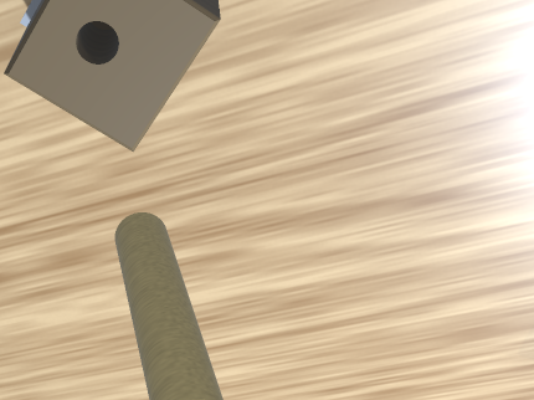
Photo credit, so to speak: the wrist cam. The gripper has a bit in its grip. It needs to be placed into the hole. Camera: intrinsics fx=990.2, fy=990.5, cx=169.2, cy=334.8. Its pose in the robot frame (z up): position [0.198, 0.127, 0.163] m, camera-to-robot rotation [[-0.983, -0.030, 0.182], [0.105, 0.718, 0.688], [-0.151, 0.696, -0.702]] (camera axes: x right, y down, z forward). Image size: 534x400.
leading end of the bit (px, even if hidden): (140, 234)
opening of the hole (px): (97, 42)
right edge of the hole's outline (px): (118, 47)
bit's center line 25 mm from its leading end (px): (177, 368)
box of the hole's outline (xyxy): [76, 21, 118, 64]
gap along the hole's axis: 53.3 mm
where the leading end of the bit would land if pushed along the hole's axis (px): (153, 71)
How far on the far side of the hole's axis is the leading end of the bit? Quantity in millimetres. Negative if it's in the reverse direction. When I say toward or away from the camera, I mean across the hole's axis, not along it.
2.5
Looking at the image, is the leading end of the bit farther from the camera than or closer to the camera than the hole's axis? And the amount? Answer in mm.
farther, 2.5 mm
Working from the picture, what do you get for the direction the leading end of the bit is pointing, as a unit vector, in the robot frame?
[0.31, 0.22, -0.93]
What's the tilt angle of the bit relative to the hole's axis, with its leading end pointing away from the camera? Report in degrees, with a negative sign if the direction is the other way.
3
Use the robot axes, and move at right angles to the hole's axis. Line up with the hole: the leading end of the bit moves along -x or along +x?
+x
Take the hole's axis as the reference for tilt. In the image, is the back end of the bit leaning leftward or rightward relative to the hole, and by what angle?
Rightward, 8°
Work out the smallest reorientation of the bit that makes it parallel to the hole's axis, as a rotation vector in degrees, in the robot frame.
[-1, 8, 2]
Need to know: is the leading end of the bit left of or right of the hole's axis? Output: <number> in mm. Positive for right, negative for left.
8.4
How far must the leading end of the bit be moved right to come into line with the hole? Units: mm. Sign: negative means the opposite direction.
-8.4
